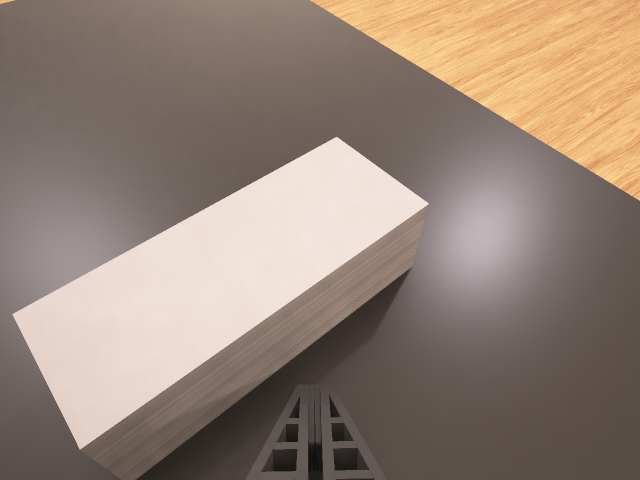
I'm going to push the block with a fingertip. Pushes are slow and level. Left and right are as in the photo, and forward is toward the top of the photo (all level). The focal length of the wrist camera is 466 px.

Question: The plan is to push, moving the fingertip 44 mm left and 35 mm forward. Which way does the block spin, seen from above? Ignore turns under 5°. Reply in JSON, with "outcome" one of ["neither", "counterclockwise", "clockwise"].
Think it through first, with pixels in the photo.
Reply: The push goes from (314, 396) to (205, 311).
In the photo, it goes mostly left.
The center of mass is at (247, 286). Projected to the push's height, it's at (251, 306).
The push's line passes below the center of mass.
Pushing left, below the center of mass, turns it clockwise.
Answer: {"outcome": "clockwise"}

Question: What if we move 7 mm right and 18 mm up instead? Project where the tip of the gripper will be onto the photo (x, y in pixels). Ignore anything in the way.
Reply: (334, 376)

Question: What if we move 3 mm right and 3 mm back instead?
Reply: (322, 405)
